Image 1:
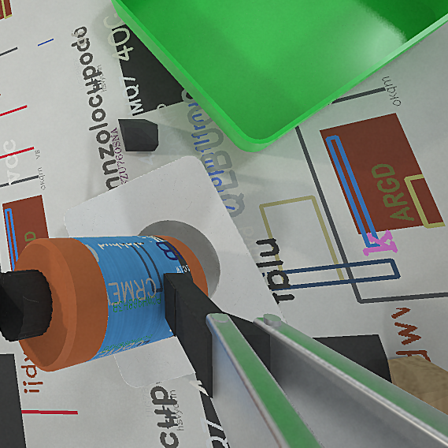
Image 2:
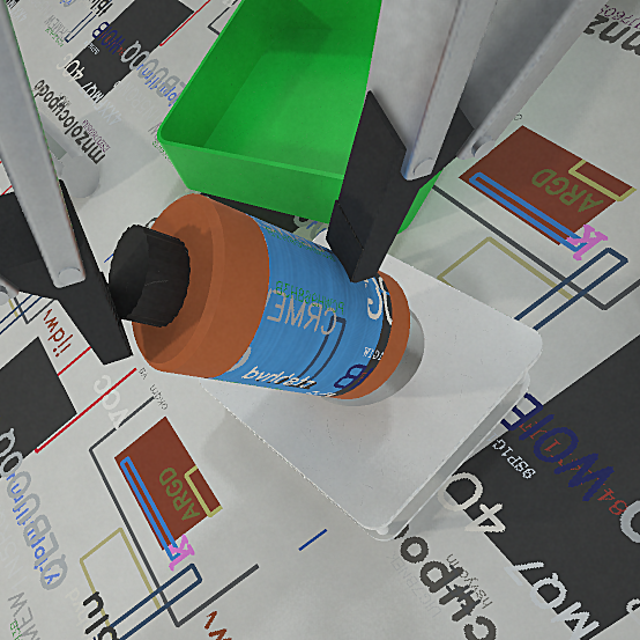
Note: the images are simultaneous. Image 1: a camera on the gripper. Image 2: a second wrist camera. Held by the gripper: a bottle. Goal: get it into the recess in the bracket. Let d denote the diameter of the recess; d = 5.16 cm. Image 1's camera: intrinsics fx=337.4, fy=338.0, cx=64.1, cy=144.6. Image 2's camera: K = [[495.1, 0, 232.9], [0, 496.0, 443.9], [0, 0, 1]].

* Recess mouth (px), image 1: [172, 265]
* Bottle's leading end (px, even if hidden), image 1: [168, 282]
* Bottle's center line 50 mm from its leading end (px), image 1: [97, 292]
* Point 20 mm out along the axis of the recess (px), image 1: [168, 271]
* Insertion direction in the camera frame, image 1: [0.38, 0.15, 0.91]
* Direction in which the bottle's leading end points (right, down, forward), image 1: [0.81, 0.13, 0.56]
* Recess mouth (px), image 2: [358, 348]
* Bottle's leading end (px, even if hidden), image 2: [356, 336]
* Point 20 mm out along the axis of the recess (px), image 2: [350, 323]
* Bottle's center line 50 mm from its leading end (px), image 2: [255, 308]
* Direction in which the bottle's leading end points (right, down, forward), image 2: [0.79, 0.04, 0.61]
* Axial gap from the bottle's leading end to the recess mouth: 19.0 mm
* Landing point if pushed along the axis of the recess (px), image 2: [363, 359]
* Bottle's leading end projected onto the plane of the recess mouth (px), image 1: [172, 274]
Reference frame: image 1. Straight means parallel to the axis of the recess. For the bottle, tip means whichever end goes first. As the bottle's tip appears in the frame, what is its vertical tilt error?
Tip tilted down
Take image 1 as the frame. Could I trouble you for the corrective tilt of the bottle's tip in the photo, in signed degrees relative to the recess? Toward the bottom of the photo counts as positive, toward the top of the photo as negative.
-2.3°
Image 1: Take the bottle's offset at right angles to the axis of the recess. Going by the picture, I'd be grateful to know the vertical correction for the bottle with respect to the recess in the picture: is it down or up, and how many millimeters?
Up, 5.5 mm
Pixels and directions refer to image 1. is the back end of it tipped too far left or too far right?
left
